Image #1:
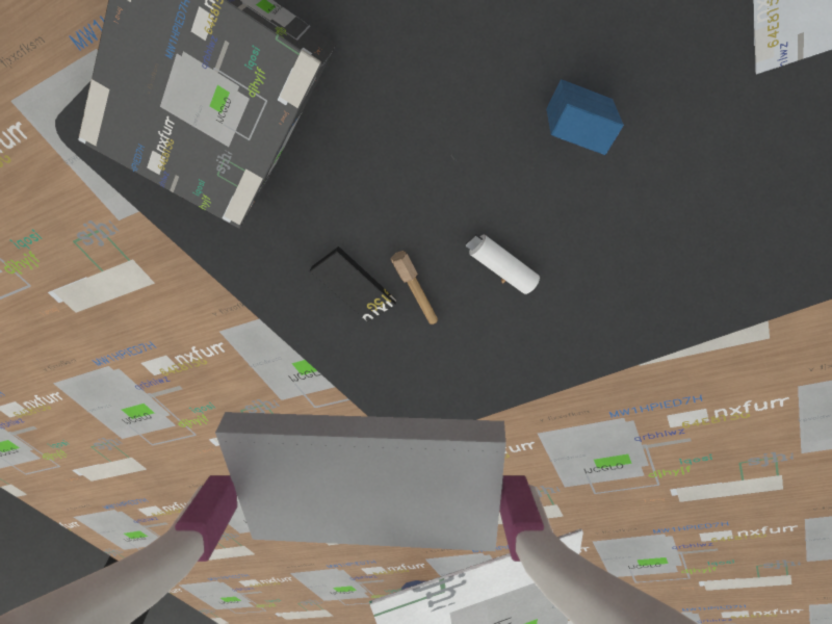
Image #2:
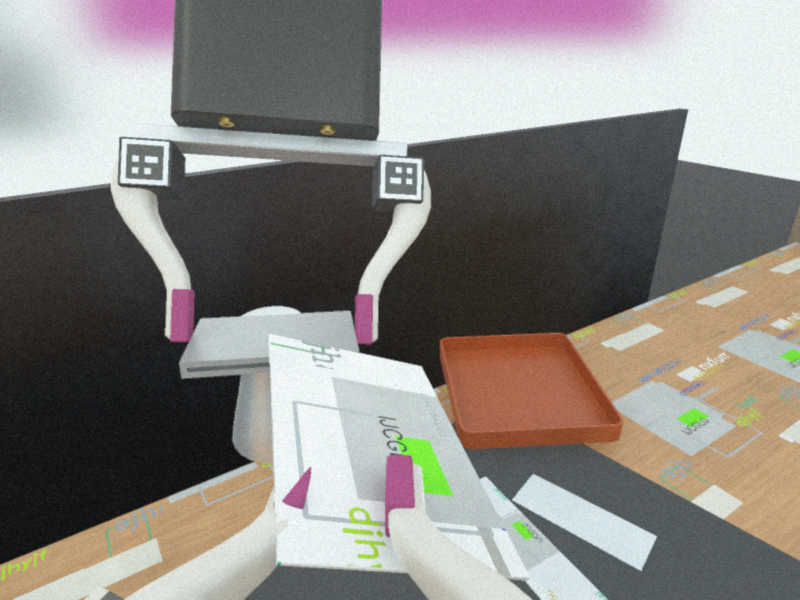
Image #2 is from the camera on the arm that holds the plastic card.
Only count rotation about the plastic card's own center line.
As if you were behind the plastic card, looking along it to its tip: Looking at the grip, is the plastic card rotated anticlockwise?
No

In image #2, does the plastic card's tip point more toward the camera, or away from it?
Away
